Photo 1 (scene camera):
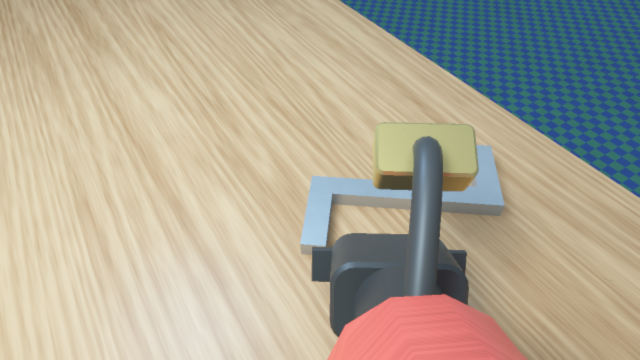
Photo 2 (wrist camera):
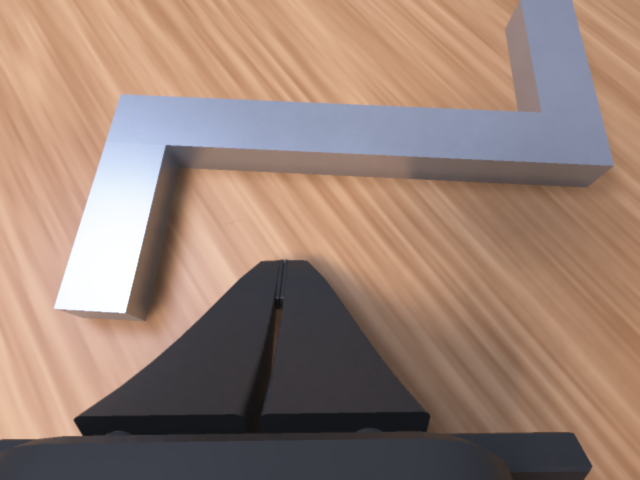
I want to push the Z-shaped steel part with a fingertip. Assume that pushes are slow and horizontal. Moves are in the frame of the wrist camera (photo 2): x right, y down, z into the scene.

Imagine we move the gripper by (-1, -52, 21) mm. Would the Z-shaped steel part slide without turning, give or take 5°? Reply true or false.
false

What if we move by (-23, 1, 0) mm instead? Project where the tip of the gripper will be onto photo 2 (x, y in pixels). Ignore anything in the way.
(207, 269)

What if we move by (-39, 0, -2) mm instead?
(151, 266)
